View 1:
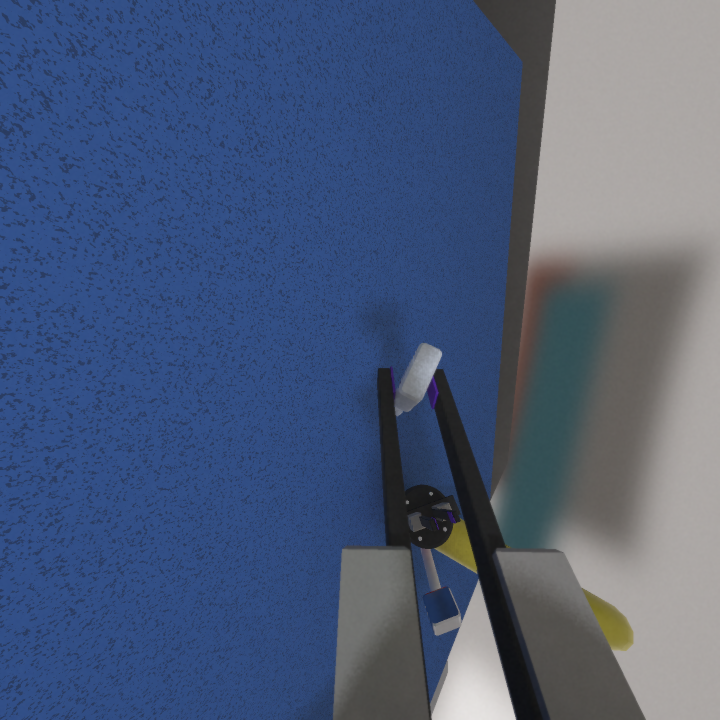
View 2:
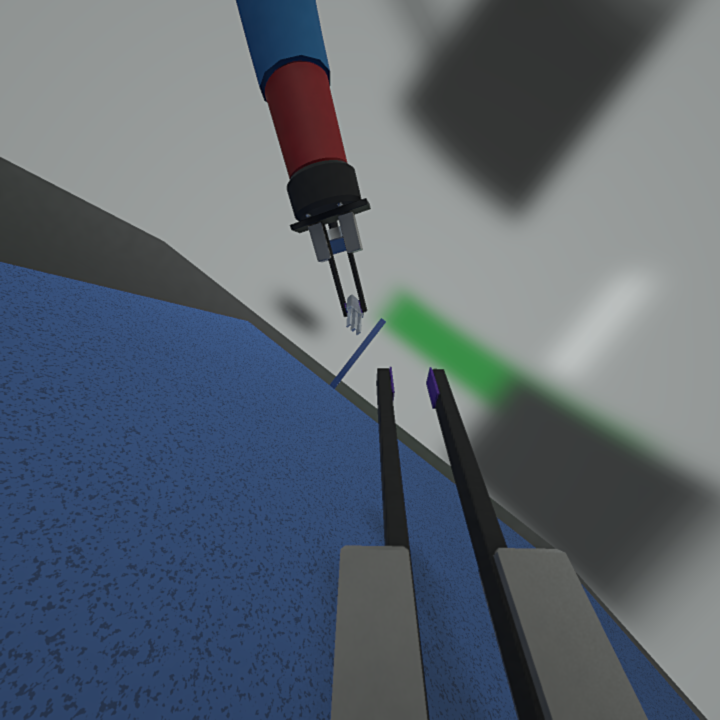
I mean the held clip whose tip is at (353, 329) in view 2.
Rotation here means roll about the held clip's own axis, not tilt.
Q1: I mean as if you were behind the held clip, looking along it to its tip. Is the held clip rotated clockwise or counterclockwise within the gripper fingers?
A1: Clockwise

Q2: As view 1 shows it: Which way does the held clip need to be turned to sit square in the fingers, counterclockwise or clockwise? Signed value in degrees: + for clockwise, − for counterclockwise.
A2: -27

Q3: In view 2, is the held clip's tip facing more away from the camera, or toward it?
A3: Toward
